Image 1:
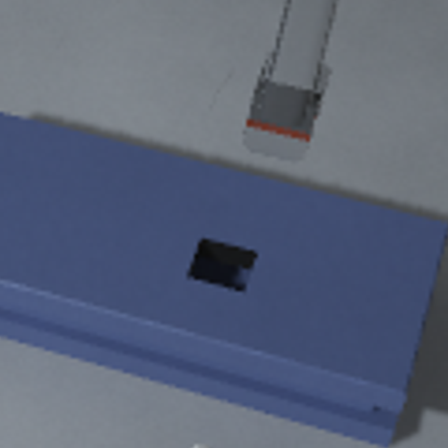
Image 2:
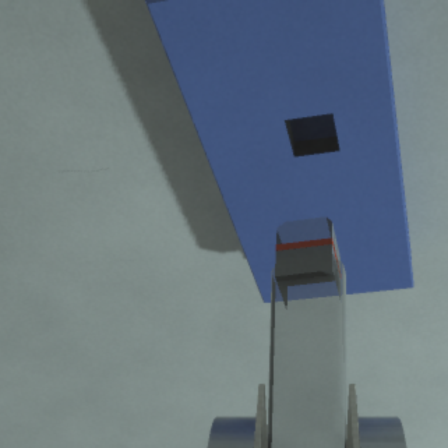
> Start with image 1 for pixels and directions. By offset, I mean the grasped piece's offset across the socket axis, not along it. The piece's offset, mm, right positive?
3.5 mm
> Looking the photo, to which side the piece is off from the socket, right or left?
Right
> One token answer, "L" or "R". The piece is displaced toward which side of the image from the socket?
R
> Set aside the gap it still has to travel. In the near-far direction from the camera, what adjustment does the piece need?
Move it farther from the camera.
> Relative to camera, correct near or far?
Far
